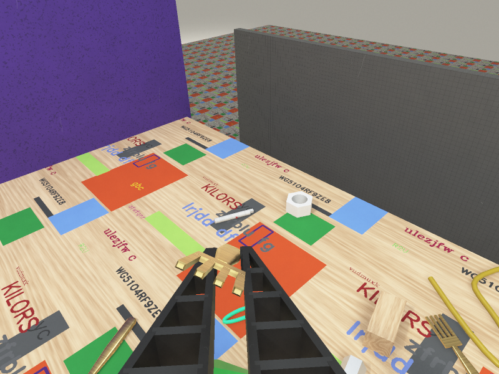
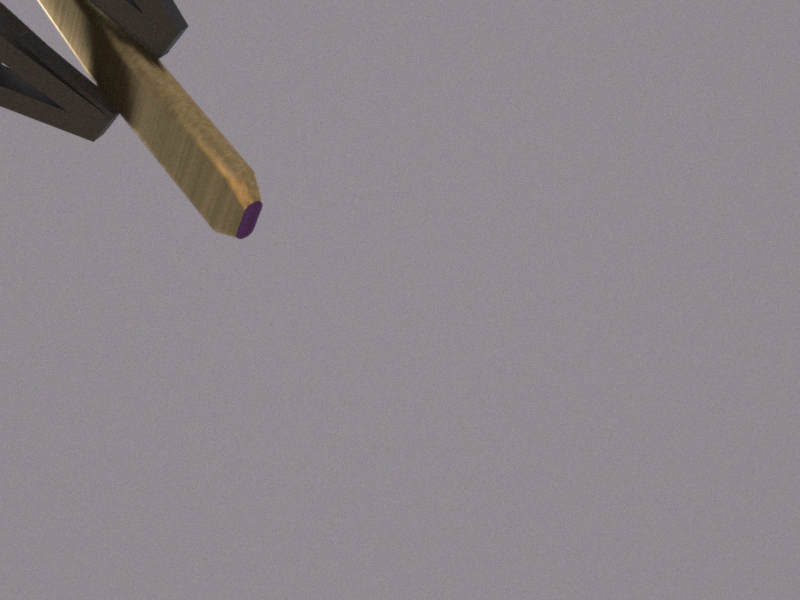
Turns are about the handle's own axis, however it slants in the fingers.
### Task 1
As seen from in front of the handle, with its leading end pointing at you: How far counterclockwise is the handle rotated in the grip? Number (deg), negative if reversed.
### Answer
26
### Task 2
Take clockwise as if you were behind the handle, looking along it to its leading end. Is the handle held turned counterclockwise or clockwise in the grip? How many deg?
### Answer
clockwise, 26 degrees
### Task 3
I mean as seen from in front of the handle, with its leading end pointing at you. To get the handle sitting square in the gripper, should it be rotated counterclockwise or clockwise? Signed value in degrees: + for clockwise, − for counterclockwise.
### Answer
26
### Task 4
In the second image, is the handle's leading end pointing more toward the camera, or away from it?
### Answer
toward
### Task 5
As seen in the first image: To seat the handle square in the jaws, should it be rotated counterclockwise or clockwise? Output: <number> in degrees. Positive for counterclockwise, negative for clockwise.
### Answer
26
